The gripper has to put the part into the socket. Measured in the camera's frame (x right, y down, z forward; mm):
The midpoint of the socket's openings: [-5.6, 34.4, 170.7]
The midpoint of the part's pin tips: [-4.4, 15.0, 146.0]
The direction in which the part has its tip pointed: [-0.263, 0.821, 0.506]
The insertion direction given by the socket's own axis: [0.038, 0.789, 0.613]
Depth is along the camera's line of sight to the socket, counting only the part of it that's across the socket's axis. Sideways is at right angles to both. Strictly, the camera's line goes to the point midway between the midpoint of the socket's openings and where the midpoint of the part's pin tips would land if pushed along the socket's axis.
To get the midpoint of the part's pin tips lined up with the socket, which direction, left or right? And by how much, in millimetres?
1.7 mm left

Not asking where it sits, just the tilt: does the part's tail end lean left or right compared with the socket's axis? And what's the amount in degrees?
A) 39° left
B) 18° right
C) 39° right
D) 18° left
B

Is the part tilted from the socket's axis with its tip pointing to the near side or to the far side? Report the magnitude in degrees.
5° to the near side

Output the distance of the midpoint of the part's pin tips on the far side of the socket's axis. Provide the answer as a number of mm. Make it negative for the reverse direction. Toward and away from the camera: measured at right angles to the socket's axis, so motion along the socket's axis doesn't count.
-7.8
